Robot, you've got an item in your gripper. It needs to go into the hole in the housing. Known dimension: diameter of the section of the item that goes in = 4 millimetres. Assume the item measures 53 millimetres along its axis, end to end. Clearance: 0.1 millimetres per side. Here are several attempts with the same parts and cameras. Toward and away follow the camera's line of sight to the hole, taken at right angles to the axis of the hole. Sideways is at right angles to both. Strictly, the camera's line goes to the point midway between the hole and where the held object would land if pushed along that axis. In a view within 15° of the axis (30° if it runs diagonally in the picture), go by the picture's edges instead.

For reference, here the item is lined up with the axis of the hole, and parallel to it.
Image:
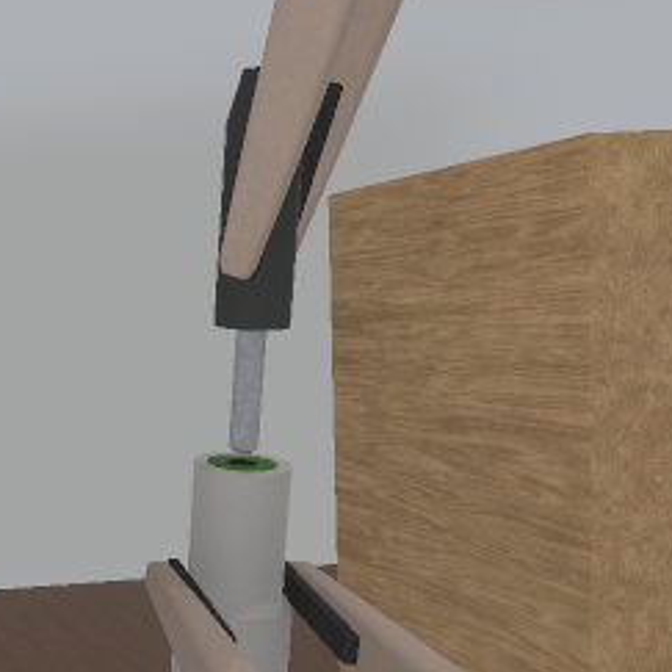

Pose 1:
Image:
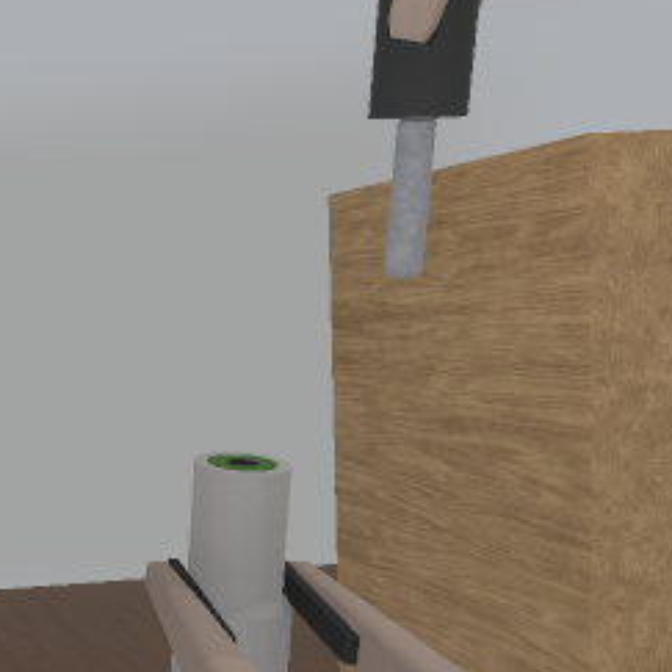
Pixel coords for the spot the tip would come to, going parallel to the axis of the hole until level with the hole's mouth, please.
(379, 512)

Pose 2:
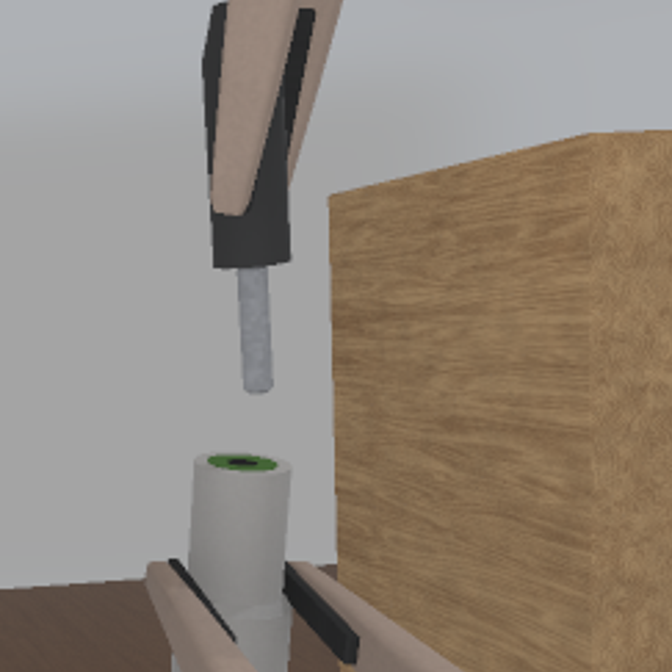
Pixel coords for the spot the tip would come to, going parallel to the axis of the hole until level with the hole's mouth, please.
(253, 464)

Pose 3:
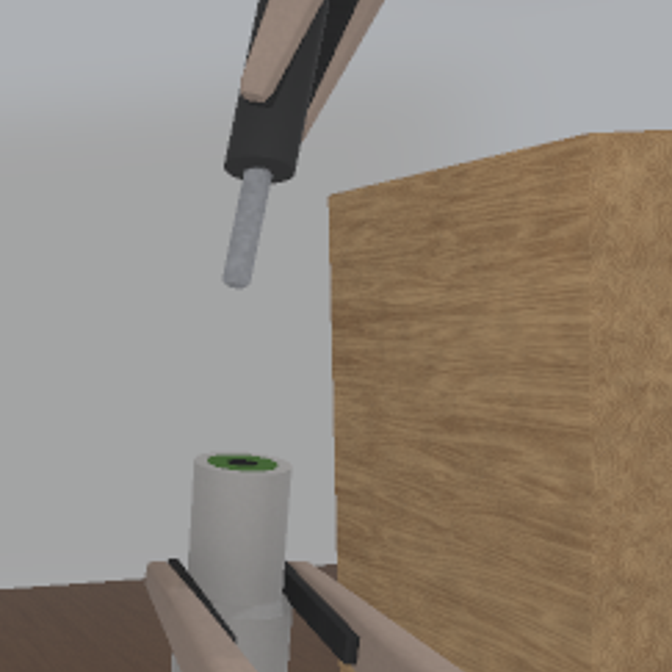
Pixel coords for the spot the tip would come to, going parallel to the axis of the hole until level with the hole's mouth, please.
(224, 447)

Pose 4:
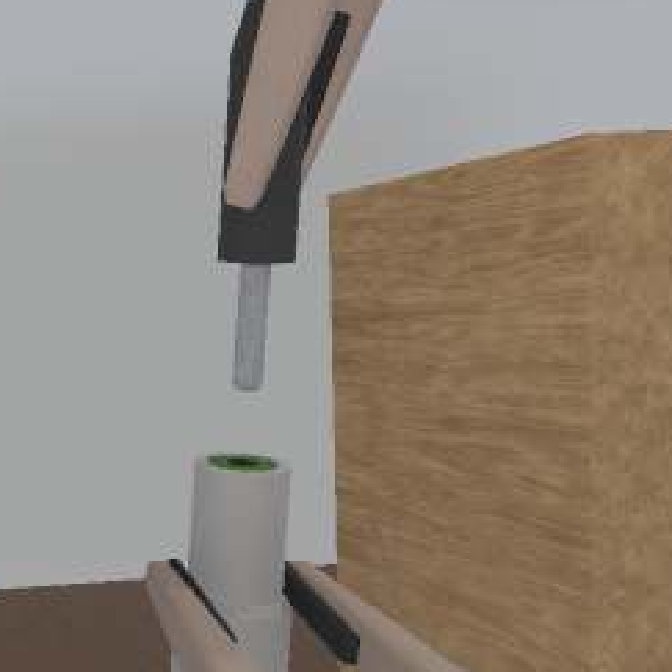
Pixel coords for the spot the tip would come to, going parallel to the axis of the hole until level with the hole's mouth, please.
(242, 462)
